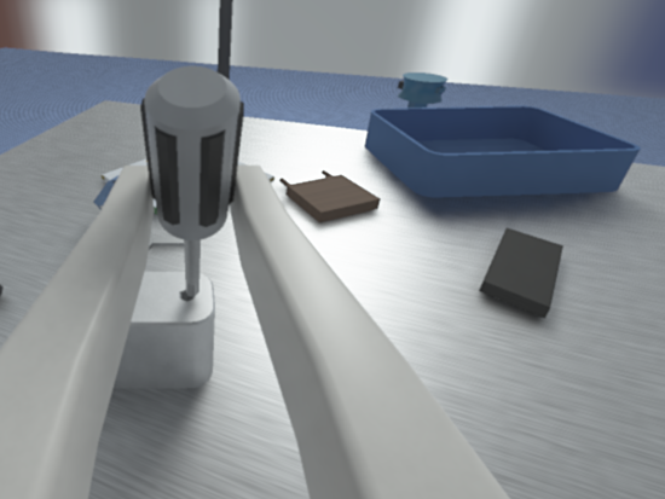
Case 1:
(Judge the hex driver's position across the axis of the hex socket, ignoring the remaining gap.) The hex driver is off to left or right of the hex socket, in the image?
Right
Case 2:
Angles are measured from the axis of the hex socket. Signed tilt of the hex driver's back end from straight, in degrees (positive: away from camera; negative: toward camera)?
-22°
